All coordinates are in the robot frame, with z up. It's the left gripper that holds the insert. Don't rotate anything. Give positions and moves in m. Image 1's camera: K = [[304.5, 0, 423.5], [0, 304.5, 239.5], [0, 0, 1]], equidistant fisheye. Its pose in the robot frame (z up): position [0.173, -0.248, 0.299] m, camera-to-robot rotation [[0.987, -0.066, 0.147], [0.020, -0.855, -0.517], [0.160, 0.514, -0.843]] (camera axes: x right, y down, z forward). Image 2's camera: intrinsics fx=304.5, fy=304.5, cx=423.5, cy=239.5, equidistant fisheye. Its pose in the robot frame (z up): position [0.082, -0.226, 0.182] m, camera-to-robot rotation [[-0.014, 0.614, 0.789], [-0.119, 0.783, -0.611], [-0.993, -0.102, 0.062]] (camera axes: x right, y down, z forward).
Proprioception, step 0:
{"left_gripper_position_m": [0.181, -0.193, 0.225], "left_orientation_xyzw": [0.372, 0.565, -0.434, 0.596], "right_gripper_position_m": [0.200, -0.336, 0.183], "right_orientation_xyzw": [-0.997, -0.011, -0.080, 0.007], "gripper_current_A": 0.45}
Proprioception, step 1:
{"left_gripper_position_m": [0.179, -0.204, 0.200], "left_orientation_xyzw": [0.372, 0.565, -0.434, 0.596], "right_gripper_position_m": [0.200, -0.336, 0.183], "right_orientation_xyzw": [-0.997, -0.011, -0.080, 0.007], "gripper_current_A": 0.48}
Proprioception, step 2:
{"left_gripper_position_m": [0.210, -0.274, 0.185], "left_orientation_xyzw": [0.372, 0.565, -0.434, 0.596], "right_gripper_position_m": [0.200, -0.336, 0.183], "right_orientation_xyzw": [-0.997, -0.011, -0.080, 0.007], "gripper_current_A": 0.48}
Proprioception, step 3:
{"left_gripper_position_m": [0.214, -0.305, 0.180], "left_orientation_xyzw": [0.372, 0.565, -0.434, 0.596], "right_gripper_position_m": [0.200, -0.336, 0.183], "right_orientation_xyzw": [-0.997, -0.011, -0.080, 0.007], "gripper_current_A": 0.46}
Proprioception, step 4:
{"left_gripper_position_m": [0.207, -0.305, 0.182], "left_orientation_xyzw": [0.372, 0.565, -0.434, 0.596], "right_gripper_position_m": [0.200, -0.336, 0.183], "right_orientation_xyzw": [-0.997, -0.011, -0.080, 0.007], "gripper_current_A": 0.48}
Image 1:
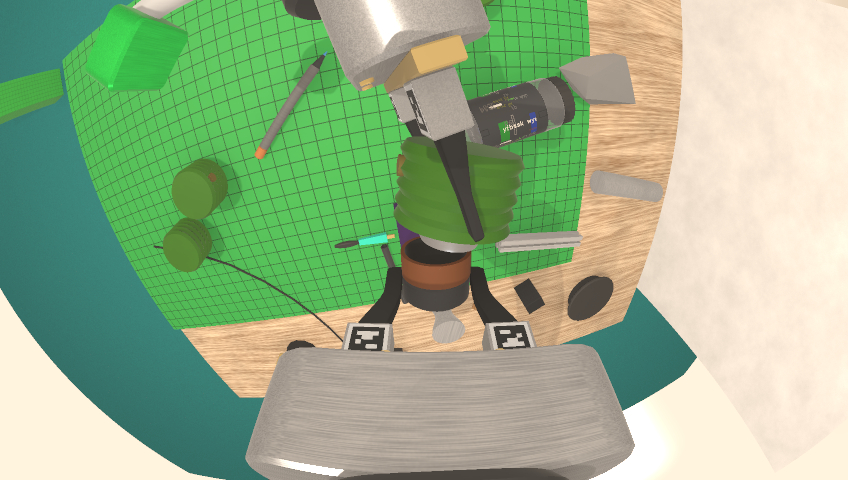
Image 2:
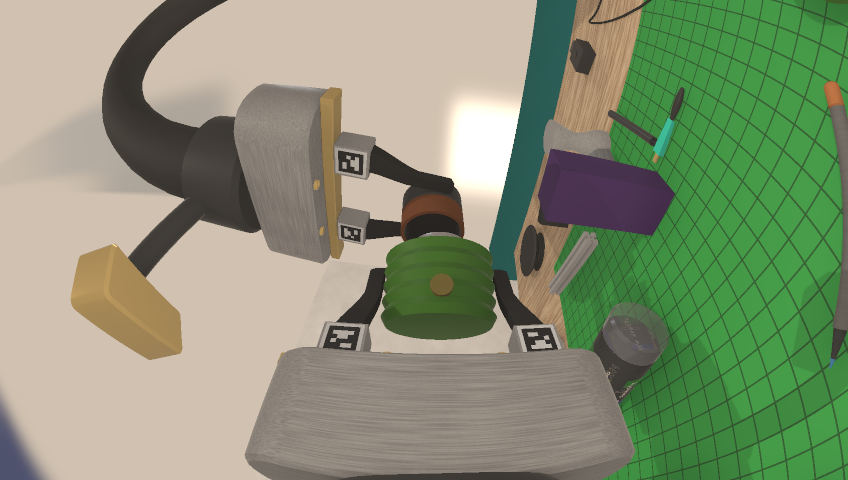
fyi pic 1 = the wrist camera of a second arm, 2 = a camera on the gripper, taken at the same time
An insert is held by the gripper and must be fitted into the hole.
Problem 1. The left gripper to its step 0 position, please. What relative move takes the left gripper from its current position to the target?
[-0.026, 0.112, 0.043]
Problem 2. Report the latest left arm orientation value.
[0.372, 0.565, -0.434, 0.596]
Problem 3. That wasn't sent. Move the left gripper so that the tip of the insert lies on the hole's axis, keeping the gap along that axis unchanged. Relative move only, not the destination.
[-0.007, 0.000, 0.004]
